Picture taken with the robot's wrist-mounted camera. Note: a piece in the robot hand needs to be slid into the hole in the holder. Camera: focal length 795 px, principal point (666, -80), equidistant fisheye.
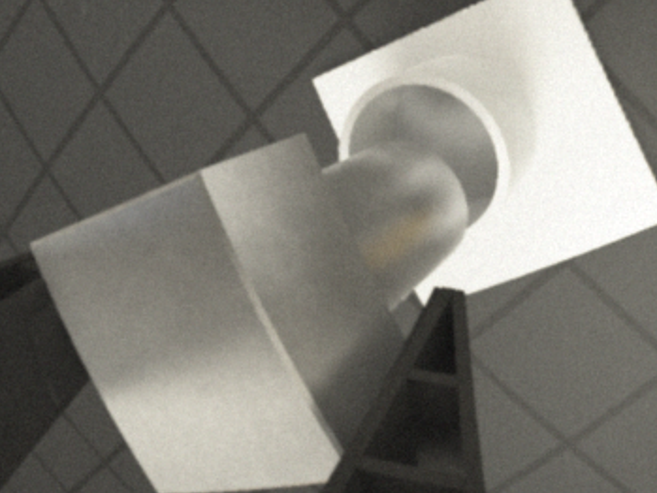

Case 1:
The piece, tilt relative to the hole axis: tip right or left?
Right
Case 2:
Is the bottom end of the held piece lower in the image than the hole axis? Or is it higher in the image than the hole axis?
Lower
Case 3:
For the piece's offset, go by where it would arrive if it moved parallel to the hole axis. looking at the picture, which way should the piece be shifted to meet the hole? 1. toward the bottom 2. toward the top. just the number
2
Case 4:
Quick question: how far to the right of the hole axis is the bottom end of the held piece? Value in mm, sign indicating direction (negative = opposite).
-0.4
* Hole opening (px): (421, 163)
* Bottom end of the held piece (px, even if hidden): (410, 202)
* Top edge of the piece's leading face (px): (407, 149)
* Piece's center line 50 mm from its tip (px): (220, 326)
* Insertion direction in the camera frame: [0.04, 0.03, 1.00]
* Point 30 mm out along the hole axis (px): (346, 220)
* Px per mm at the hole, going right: 5.6
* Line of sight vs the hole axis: 25.2°
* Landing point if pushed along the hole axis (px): (420, 193)
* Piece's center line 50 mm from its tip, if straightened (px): (254, 337)
